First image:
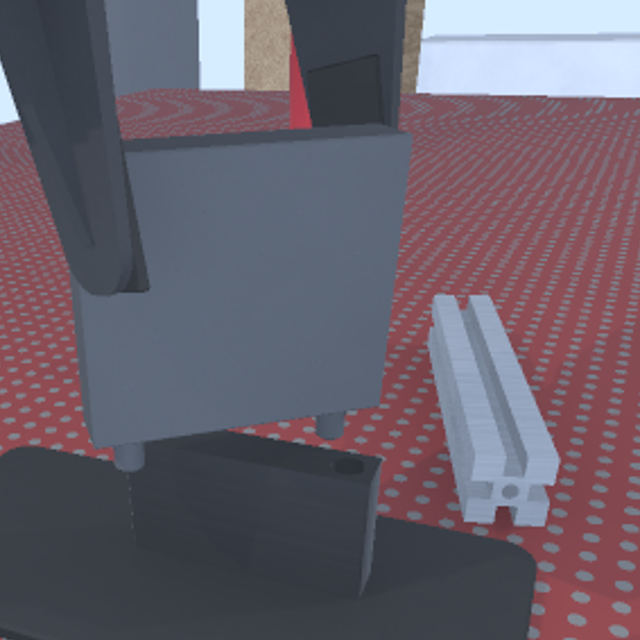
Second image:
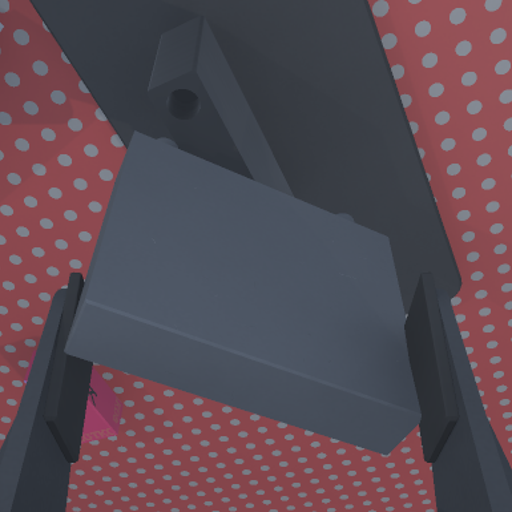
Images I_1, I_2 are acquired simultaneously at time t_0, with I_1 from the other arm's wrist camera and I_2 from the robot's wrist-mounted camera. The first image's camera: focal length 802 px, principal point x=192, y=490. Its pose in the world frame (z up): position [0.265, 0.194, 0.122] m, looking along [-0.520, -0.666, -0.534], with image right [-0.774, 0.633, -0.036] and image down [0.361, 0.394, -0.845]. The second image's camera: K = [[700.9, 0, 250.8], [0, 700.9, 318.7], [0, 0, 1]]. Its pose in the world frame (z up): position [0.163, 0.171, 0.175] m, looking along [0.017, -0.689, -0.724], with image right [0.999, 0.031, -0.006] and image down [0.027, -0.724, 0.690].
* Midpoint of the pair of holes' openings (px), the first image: x=248, y=447
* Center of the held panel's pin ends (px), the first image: x=232, y=449
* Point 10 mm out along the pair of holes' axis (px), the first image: x=249, y=407
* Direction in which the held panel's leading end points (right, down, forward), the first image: [0.01, 0.84, 0.54]
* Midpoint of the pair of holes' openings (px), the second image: x=229, y=186
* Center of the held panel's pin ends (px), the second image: x=256, y=187
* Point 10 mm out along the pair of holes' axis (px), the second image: x=228, y=210
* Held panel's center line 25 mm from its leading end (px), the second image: x=254, y=253
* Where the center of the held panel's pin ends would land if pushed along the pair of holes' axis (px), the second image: x=256, y=181
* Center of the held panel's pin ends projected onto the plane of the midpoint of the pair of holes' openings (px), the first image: x=232, y=460
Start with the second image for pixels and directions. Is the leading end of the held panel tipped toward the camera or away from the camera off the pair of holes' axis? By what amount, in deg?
1 deg away
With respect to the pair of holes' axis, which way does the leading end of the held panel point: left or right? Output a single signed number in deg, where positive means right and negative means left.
1
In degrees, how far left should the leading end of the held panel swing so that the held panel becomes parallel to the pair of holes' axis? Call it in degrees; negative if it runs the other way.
1
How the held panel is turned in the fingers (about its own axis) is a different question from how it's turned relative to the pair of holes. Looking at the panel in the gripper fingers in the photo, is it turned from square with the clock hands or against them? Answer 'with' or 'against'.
with
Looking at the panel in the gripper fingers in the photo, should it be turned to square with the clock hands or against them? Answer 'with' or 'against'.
against
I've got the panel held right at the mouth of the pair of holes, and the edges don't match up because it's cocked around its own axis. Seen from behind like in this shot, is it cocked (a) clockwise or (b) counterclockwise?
b
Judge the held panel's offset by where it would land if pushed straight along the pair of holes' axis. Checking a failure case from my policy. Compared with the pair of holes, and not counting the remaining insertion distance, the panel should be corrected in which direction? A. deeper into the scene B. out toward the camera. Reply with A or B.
A
